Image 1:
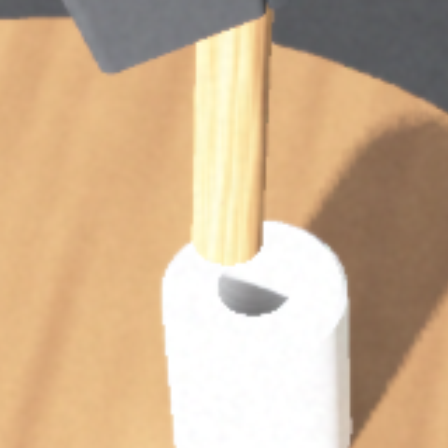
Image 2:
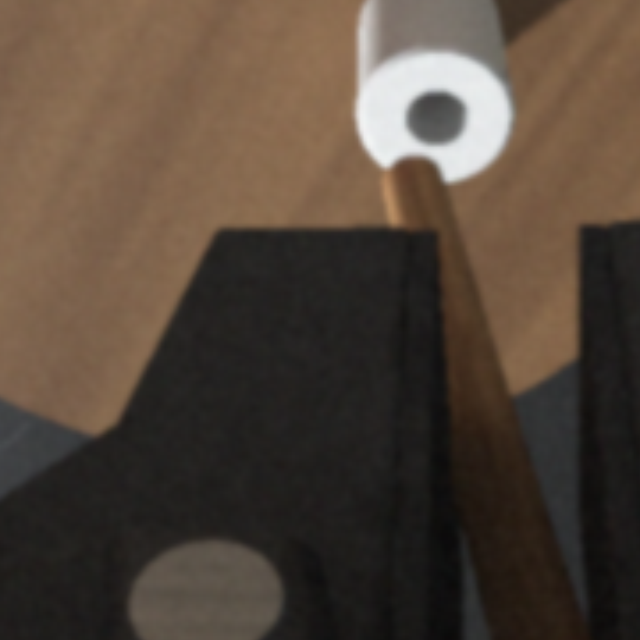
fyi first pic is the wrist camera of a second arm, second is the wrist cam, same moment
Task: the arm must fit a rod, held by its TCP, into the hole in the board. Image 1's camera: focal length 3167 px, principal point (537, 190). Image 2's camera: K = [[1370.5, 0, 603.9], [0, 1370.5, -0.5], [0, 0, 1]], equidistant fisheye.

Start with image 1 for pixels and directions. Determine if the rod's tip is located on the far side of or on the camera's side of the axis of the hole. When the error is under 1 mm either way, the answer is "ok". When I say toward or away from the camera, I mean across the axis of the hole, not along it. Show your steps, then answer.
Image 1: tip at (227, 240), hole at (254, 286)
Image 2: tip at (413, 181), hole at (436, 118)
Let g be the gap along the axis, d the offset away from image 1's camera, and s the offset to the right in image 1
s ≈ -1.4 mm
In image 1 it looks 2.7 mm out along the axis: 0.63 g + 0.78 d = 2.7
In image 2 it looks 4.0 mm out along the axis: 0.49 g - 0.81 d + 0.32 s = 4.0
Solving: g = 6.3 mm, d = -1.7 mm
Answer: camera's side
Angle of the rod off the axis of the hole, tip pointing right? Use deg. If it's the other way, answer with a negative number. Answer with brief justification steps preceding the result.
Tip at (227, 240)
10 mm back along its center line: (231, 110)
If it were straight, that would be at (219, 122)
The difference has a component of 12.7 px right
At about 18.44 px/mm, that's 12.7 / 18.44 = 0.7 mm
Its tail end leans asin(0.7 / 10) = 4° that way, so its tip points left
Answer: -4
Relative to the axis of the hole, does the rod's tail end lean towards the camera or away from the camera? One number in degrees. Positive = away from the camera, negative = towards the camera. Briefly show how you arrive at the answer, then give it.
If it were straight, the rod would be seen about 40° from end-on
It's seen about 45° from end-on
Its tail end leans 45 - 40 = 5° away from the camera, so its tip points towards the camera
Answer: 5
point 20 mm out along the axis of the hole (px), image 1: (240, 52)
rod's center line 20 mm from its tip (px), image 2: (460, 359)
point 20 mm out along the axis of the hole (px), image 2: (452, 293)
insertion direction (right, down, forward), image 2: [-0.15, -0.42, 0.90]
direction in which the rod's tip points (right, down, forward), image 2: [-0.24, -0.35, 0.90]
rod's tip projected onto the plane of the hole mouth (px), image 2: (410, 133)
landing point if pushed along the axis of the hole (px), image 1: (232, 309)
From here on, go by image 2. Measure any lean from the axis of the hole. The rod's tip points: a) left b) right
a
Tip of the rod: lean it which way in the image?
Right
